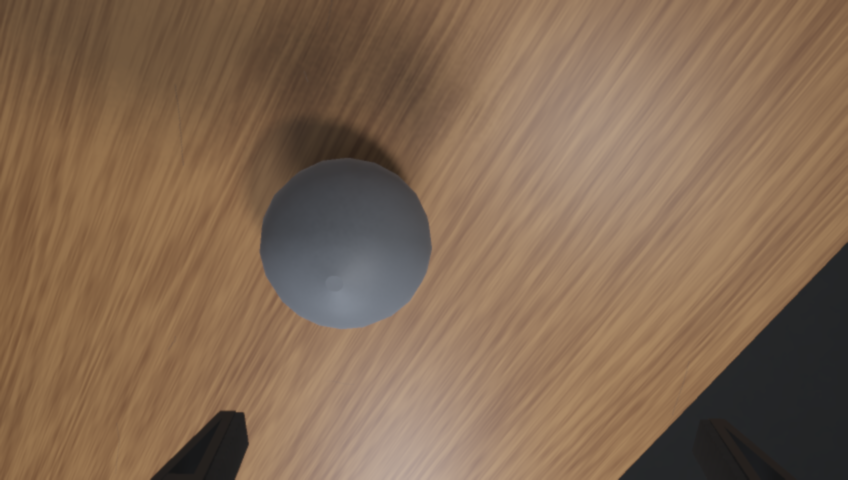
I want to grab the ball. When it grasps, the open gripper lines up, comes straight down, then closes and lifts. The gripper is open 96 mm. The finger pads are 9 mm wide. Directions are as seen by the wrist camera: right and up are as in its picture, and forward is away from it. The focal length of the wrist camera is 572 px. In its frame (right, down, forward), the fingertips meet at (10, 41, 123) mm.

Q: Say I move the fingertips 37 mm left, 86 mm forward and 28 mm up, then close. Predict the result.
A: It slips out of the fingers as they lift.

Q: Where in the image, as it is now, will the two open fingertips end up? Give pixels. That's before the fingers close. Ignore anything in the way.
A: (217, 272) and (480, 276)

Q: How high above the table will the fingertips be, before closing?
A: 62 mm

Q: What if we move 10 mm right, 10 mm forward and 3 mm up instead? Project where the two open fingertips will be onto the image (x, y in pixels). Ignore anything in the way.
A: (301, 401) and (716, 408)
